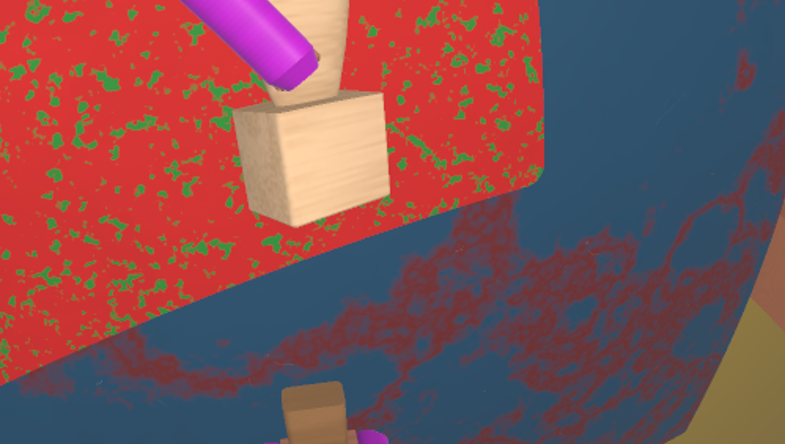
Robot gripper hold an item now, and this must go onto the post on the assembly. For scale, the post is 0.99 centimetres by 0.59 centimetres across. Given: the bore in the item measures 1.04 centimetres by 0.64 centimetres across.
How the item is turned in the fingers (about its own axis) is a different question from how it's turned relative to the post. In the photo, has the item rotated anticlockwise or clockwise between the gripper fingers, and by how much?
It has rotated 31° anticlockwise between the fingers.

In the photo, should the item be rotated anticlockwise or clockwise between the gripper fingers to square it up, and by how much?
It should be rotated 31° clockwise between the fingers.

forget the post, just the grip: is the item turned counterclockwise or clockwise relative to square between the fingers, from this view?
counterclockwise

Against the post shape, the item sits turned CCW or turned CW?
CCW

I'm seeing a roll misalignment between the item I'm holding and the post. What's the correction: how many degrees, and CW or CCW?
31° CW

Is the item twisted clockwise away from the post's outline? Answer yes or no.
No

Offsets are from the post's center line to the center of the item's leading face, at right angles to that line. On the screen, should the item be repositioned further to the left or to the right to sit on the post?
It should be repositioned further to the left.

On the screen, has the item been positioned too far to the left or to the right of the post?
It has been positioned too far to the right.

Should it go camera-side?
No.

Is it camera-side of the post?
Yes.

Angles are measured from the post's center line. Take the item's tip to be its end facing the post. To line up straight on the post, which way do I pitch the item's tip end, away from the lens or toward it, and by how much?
Away from the lens, 2°
